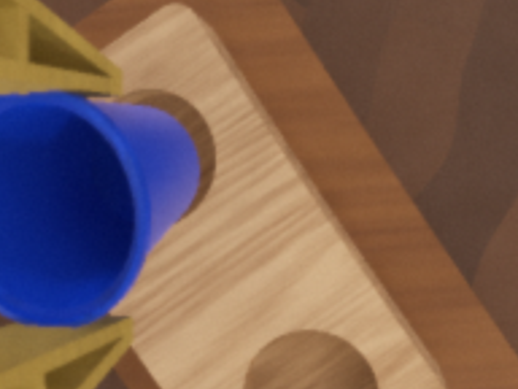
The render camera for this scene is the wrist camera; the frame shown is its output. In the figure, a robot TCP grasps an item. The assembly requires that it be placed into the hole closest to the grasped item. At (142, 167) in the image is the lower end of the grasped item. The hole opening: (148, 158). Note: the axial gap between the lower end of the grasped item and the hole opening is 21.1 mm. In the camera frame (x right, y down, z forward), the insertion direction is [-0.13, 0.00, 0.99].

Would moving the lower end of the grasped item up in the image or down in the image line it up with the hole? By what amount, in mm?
Up, 2 mm

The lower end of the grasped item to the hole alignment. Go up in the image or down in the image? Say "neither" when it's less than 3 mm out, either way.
neither

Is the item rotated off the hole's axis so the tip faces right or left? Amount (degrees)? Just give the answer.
Right, 9 deg

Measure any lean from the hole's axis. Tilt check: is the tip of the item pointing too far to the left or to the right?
right

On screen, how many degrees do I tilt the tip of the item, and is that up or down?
8°, down

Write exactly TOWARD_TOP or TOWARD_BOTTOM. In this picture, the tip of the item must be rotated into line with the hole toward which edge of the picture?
TOWARD_BOTTOM
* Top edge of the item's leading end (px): (139, 106)
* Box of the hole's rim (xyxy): [84, 88, 216, 228]
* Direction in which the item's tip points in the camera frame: [0.03, -0.15, 0.99]
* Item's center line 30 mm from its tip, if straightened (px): (92, 169)
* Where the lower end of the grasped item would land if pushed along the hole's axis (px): (167, 166)
